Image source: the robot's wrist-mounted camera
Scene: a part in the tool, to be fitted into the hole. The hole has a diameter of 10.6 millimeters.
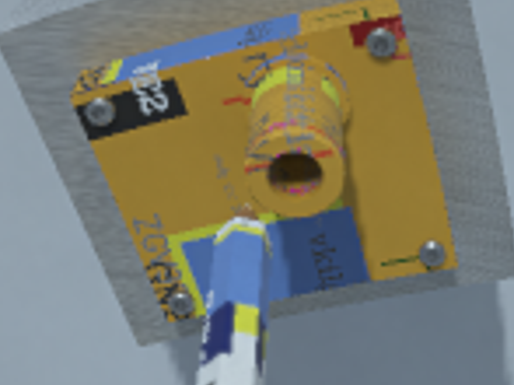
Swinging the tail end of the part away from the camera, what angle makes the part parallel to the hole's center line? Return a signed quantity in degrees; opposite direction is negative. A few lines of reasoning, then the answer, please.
If it were straight, the part would be seen about 28° from end-on
It's seen about 29° from end-on
Its tail end leans 29 - 28 = 1° away from the camera, so its leading end points toward the camera
Final answer: -1
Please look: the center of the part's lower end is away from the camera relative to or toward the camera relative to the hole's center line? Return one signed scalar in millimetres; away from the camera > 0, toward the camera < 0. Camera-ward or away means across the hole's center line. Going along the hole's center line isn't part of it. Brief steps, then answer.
Leading end at (247, 206), hole at (295, 176)
Gap along the axis ≈ 2.5 mm
Pushed straight in, it lands at (247, 200)
Its miss has a component of 27.0 px away from the camera
Scale that way ≈ 4.62 px/mm
Offset = 27.0 / 4.62 = 5.8 mm
Final answer: 5.8
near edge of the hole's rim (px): (296, 151)
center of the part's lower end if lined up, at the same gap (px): (295, 182)
